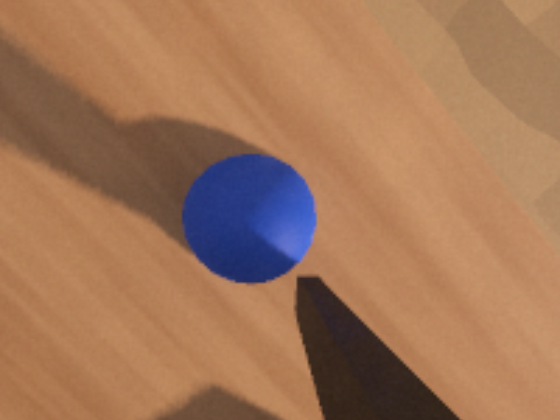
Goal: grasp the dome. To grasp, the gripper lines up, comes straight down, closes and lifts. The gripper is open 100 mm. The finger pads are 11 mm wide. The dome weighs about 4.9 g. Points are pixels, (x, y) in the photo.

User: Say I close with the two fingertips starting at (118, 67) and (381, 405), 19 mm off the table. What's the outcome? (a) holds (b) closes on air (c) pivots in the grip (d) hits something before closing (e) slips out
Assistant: b
